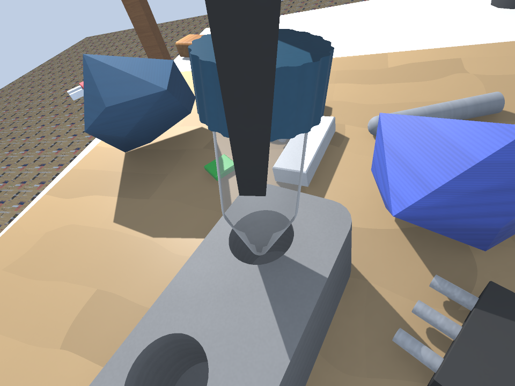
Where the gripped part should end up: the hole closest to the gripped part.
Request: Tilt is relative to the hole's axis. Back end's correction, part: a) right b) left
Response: b
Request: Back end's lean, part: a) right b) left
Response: a
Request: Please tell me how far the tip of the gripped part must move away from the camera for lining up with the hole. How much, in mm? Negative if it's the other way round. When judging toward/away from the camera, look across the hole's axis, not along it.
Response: 5.5
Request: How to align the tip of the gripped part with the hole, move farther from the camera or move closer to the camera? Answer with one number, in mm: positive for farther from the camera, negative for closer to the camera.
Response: 5.5
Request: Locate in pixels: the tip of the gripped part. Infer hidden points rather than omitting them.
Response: (259, 248)
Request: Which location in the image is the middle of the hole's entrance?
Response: (260, 235)
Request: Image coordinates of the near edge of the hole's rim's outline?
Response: (270, 262)
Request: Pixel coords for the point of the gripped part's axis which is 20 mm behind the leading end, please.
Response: (259, 204)
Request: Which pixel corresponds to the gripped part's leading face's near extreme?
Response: (261, 255)
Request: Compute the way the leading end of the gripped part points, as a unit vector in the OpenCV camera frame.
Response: [0.00, 0.75, 0.66]
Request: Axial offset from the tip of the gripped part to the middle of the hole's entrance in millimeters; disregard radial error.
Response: 0.7 mm
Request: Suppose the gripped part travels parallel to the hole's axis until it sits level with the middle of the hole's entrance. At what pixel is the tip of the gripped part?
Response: (259, 249)
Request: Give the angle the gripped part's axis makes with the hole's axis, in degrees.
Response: 13°
